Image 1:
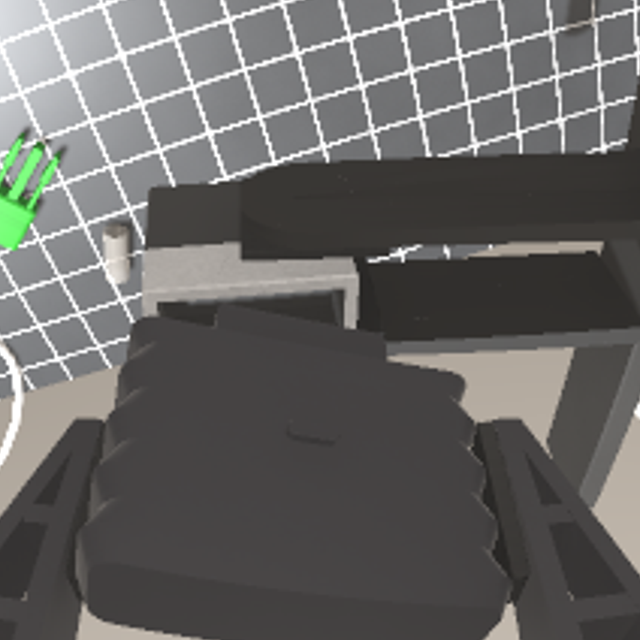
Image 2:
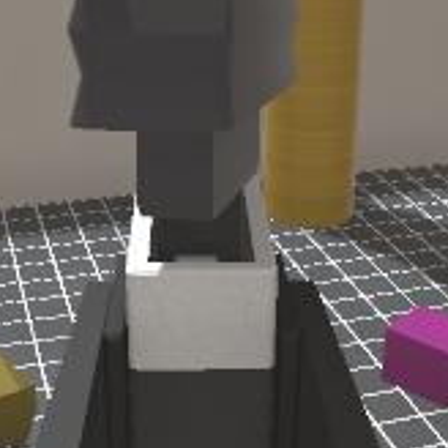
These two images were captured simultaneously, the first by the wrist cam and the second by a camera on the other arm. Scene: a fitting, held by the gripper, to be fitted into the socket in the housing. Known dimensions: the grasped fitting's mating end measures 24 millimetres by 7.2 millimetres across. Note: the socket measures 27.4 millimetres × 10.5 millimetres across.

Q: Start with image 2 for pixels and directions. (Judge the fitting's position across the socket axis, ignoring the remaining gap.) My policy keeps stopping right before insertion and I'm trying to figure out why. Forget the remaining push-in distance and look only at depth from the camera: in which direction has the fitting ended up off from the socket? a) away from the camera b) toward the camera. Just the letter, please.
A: b

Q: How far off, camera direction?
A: 6.0 mm too close to the camera.

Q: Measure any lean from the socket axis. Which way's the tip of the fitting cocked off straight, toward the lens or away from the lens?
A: Toward

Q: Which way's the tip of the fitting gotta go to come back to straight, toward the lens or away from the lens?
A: Away

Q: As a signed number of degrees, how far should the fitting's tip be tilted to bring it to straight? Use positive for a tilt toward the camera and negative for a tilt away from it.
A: -8°
